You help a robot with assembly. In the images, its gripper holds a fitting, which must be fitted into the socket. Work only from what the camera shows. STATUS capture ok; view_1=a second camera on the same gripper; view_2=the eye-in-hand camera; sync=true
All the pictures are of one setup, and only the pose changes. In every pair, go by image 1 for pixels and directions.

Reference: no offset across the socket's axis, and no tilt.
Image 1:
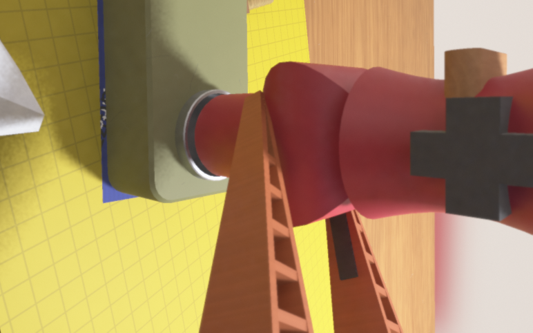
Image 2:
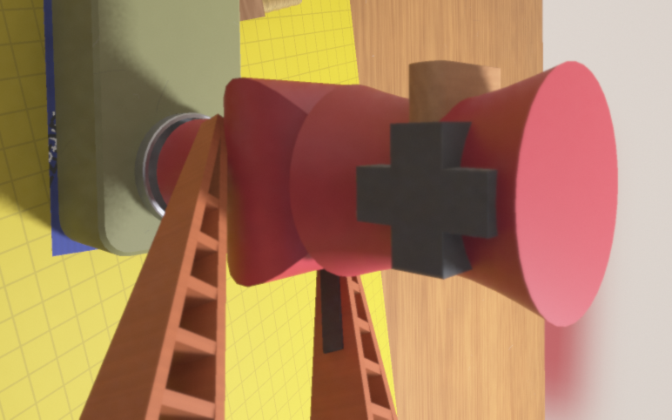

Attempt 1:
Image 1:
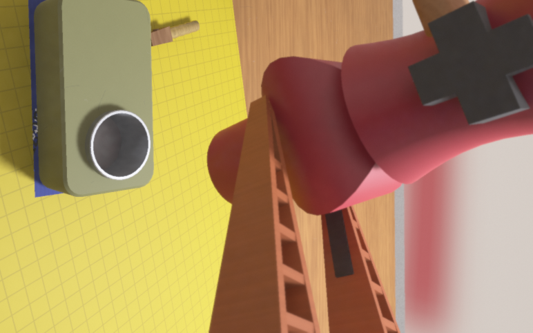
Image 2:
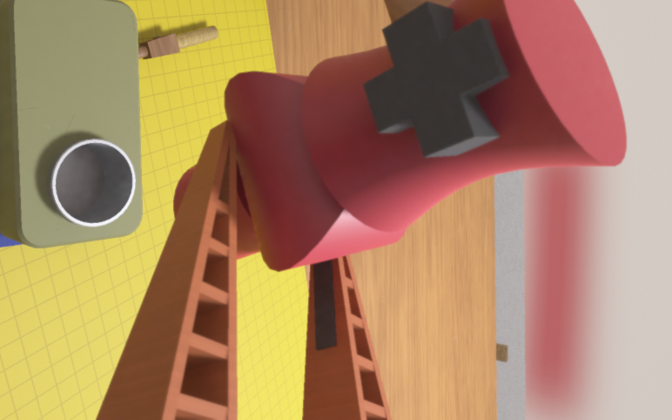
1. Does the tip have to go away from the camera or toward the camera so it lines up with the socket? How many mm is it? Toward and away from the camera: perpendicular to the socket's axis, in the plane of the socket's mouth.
toward, 4.4 mm

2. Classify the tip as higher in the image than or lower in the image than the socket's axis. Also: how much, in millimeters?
lower, 4.2 mm

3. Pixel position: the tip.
(236, 168)

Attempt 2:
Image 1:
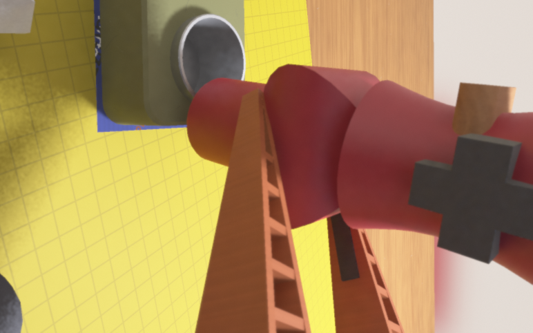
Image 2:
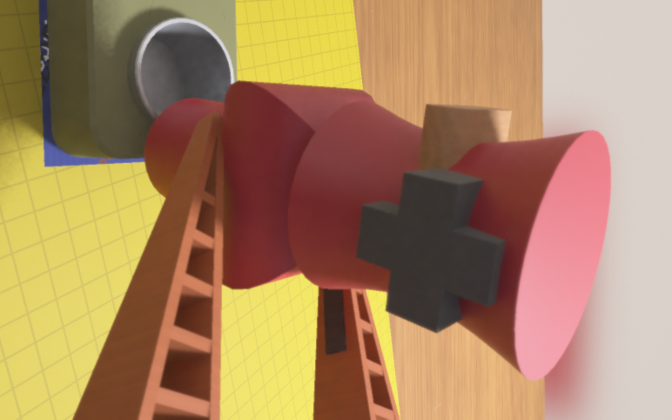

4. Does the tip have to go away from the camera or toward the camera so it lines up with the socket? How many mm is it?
away, 3.8 mm

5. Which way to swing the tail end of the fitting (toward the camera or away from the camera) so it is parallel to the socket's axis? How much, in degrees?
toward, 3°

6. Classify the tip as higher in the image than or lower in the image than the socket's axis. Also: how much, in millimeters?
lower, 19.8 mm

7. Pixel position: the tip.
(215, 118)

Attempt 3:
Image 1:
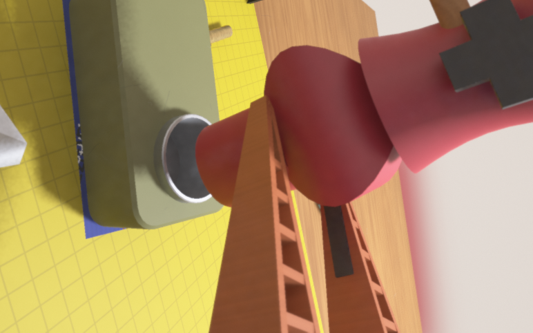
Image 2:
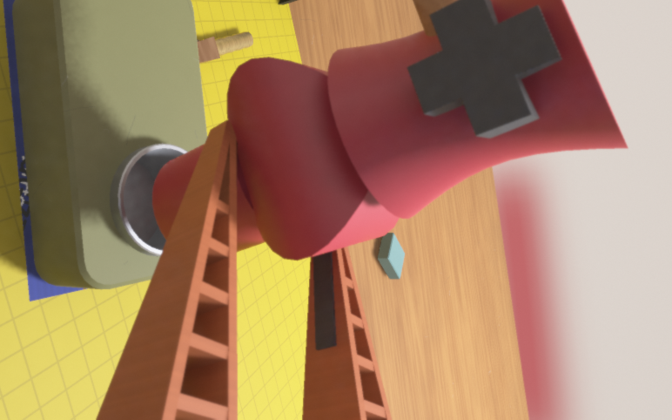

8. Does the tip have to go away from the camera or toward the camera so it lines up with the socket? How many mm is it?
away, 3.1 mm

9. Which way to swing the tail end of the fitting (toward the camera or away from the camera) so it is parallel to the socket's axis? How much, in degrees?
toward, 10°

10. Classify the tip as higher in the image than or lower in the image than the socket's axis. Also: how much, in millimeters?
lower, 3.8 mm

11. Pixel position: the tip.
(220, 166)
